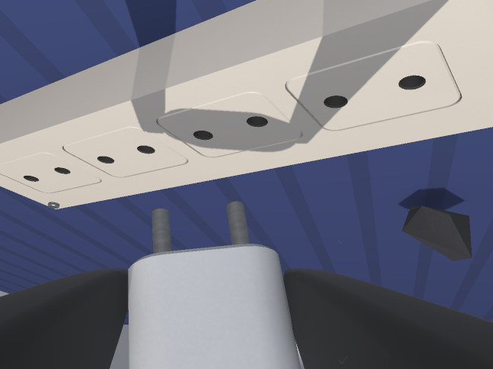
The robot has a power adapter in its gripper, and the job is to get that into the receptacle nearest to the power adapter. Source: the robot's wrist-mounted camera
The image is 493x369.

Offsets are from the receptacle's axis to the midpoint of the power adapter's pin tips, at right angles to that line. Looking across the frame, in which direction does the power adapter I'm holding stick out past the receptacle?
To the left.
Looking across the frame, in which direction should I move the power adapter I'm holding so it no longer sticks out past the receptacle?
To the right.
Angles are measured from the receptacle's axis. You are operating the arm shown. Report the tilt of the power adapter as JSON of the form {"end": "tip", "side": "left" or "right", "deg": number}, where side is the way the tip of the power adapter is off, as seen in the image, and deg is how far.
{"end": "tip", "side": "left", "deg": 11}
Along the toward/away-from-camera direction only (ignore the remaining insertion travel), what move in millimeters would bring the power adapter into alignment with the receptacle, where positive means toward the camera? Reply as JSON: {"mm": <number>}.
{"mm": -8.4}
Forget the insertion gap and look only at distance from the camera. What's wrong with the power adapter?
Too close to the camera.
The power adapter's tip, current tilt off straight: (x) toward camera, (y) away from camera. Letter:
y
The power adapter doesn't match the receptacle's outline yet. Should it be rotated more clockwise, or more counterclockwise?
It should be rotated more counterclockwise.
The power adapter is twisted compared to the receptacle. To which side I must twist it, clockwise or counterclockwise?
Counterclockwise
